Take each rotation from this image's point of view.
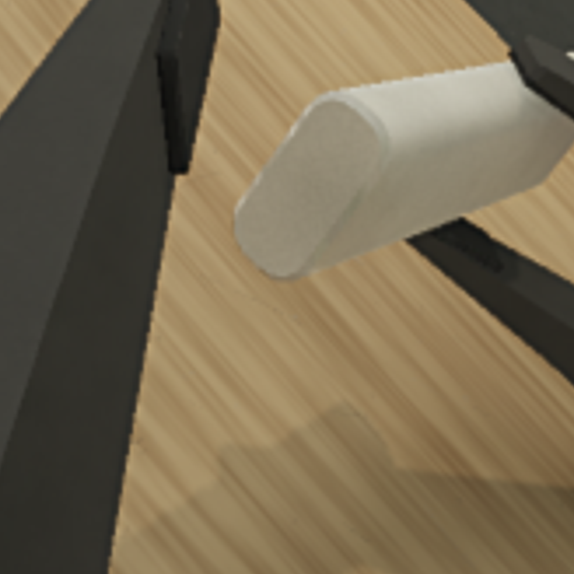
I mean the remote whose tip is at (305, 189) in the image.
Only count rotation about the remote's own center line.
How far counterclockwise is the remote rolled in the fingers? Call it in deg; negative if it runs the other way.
6
